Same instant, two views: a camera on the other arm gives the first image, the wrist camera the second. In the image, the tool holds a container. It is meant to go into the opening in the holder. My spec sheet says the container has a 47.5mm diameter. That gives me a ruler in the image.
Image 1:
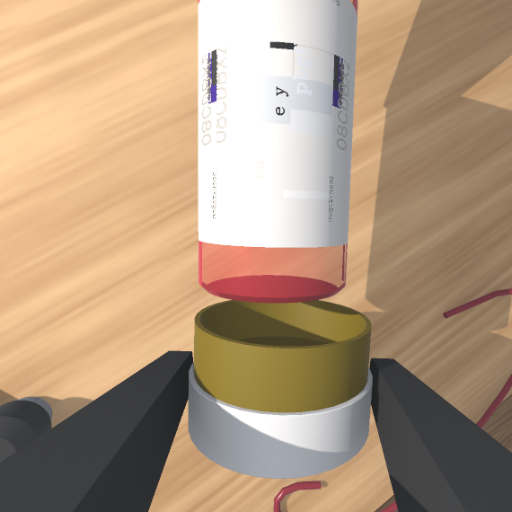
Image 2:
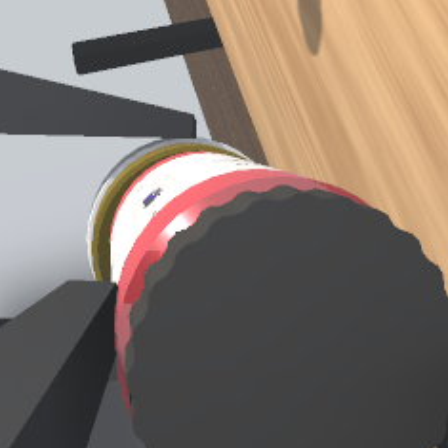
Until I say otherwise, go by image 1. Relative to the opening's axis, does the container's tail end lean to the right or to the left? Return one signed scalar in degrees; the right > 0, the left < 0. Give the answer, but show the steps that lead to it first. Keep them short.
Leading end at (273, 286)
50 mm back along its center line: (276, 130)
If it were straight, that would be at (279, 130)
The difference has a component of 2.9 px to the left
At about 3.18 px/mm, that's 2.9 / 3.18 = 0.9 mm
Its tail end leans asin(0.9 / 50) = 1° that way, so its leading end points to the right
Final answer: -1
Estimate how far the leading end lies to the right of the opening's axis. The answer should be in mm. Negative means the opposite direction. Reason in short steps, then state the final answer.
Leading end at (273, 286), opening at (283, 316)
Gap along the axis ≈ 10.1 mm
Pushed straight in, it lands at (271, 316)
Its miss has a component of 12.1 px to the left
Scale that way ≈ 3.0 px/mm
Offset = 12.1 / 3.0 = 4.0 mm
Final answer: -4.0
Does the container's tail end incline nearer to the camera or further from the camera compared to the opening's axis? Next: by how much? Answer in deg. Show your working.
If it were straight, the container would be seen about 78° from end-on
It's seen about 78° from end-on
Its tail end leans 78 - 78 = 0°
Final answer: 0 degrees
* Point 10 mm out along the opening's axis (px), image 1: (285, 287)
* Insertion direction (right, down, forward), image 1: [-0.05, 0.99, 0.10]
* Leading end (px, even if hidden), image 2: (198, 237)
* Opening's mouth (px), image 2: (195, 245)
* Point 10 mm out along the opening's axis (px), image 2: (199, 251)
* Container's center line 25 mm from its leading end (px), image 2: (211, 252)
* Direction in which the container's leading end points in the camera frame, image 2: [-0.24, 0.05, 0.97]
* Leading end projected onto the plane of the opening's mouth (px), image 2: (194, 231)
